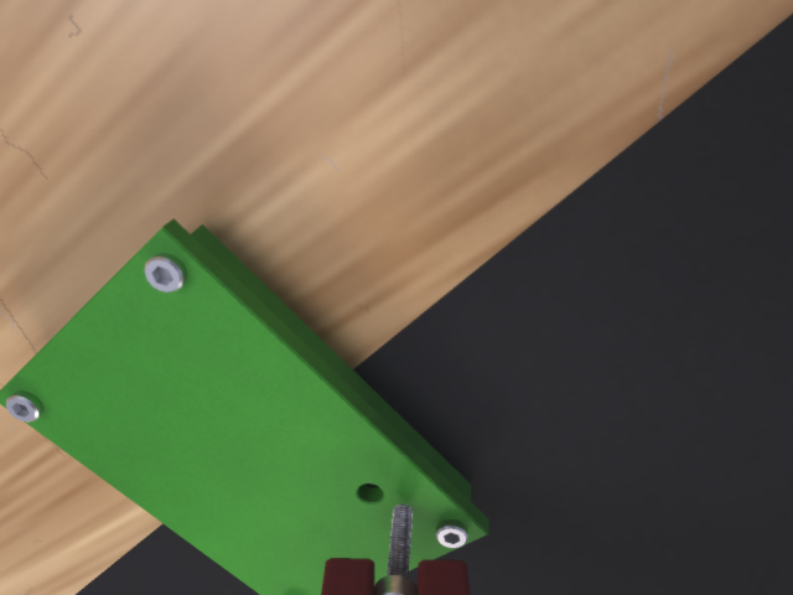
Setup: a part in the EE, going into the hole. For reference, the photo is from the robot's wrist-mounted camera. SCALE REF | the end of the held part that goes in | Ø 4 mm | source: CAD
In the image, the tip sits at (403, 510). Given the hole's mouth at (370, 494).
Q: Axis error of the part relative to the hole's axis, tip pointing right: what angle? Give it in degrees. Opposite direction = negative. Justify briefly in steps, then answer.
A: Tip at (403, 510)
10 mm back along its center line: (399, 553)
If it were straight, that would be at (397, 554)
The difference has a component of 1.4 px right
At about 5.39 px/mm, that's 1.4 / 5.39 = 0.3 mm
Its back end leans asin(0.3 / 10) = 2° that way, so its tip points left
So: -2
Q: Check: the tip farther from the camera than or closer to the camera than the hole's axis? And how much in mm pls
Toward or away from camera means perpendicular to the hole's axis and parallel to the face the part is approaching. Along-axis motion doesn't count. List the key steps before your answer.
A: Tip at (403, 510), hole at (370, 494)
Gap along the axis ≈ 1.5 mm
Pushed straight in, it lands at (403, 504)
Its miss has a component of 4.5 px farther from the camera
Scale that way ≈ 3.42 px/mm
Offset = 4.5 / 3.42 = 1.3 mm
So: Farther, 1.3 mm
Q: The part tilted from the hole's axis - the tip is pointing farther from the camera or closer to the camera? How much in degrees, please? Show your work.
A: If it were straight, the part would be seen about 50° from end-on
It's seen about 48° from end-on
Its back end leans 50 - 48 = 2° closer to the camera, so its tip points farther from the camera
So: Farther, 2°
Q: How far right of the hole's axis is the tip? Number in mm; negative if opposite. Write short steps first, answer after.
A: Tip at (403, 510), hole at (370, 494)
Gap along the axis ≈ 1.5 mm
Pushed straight in, it lands at (403, 504)
Its miss has a component of 34.9 px right
Scale that way ≈ 4.9 px/mm
Offset = 34.9 / 4.9 = 7.1 mm
So: 7.1
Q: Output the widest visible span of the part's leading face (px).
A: 20 px
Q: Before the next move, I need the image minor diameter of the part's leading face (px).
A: 14 px
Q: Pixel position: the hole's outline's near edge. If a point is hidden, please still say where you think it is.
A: (371, 484)
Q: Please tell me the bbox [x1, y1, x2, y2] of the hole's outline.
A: [357, 484, 383, 503]
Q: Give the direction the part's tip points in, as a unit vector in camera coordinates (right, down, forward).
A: [0.07, -0.44, 0.89]
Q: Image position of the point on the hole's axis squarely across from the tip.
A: (369, 500)
